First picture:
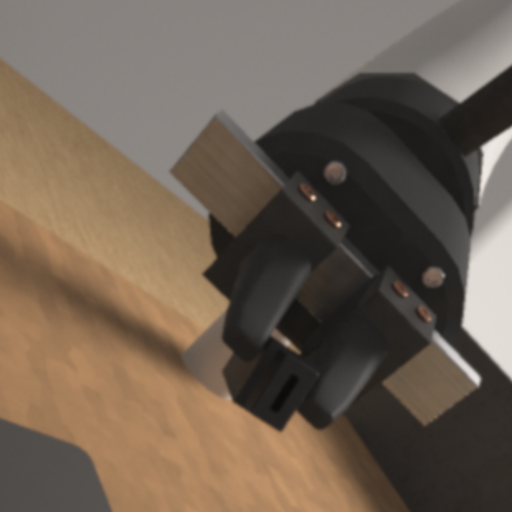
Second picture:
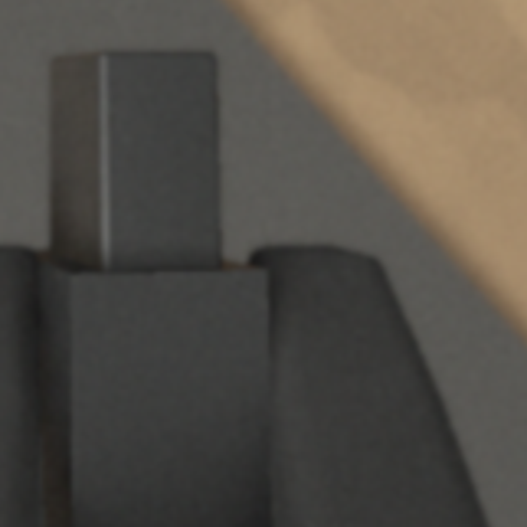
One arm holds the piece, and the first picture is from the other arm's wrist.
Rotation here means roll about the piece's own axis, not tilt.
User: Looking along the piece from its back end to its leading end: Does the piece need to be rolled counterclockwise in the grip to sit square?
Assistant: Yes

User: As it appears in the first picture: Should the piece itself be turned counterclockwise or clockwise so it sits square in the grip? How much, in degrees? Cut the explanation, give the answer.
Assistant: 11° clockwise

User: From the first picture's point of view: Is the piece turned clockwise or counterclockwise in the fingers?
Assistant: Counterclockwise

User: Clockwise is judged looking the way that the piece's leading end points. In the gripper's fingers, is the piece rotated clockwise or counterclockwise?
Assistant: Clockwise
